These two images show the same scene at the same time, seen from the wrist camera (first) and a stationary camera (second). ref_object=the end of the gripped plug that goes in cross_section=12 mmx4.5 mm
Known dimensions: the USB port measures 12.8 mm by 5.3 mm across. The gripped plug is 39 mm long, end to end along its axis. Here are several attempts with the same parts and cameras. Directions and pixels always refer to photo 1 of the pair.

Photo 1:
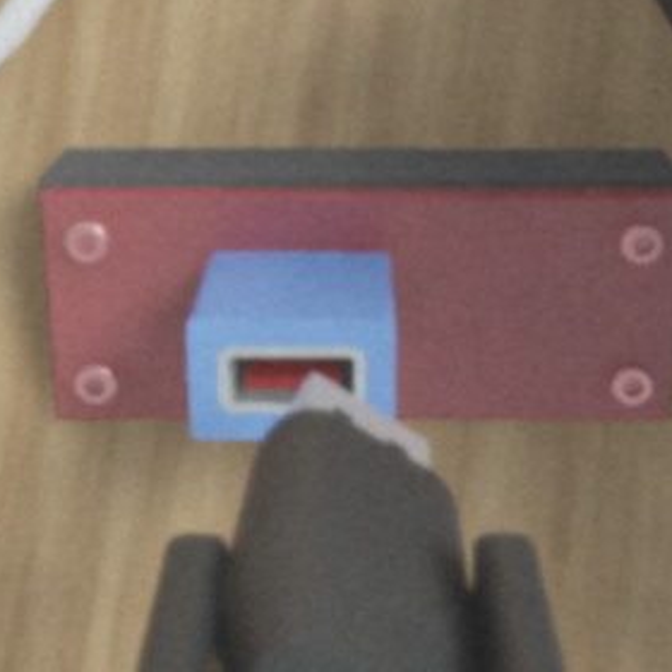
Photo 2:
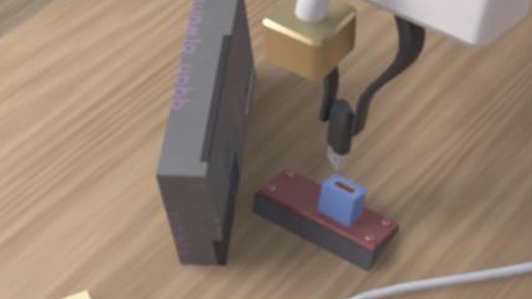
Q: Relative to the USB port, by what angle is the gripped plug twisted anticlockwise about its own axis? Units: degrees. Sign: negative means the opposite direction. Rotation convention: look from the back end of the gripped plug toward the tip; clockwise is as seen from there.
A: -32
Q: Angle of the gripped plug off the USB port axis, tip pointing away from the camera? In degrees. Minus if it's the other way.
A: 8
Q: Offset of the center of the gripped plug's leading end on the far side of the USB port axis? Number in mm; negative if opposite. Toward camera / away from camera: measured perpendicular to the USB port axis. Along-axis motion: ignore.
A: -3.6
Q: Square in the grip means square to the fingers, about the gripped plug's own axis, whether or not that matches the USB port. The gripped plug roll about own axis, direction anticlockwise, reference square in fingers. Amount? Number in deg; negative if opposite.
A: -32
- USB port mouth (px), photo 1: (291, 380)

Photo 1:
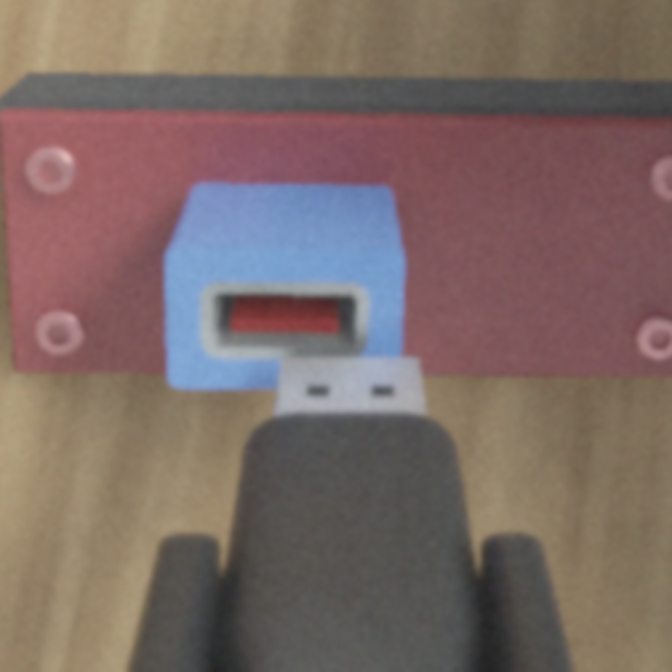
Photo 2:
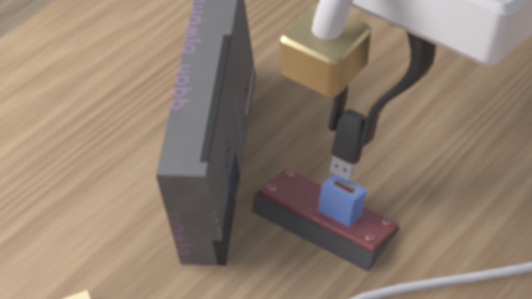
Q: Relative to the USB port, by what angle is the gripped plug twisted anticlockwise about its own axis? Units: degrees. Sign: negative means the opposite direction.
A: 1
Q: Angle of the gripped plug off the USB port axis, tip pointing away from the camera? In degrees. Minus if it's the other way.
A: -2
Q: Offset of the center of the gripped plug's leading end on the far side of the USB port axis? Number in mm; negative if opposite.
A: 4.2
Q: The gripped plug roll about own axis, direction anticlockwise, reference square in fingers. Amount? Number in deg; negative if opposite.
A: 0
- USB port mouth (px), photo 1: (284, 320)
